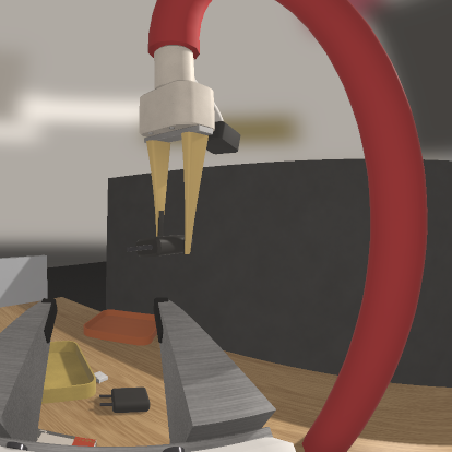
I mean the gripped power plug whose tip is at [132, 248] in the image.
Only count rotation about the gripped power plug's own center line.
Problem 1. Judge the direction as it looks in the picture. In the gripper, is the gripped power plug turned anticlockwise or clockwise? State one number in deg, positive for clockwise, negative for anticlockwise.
-14
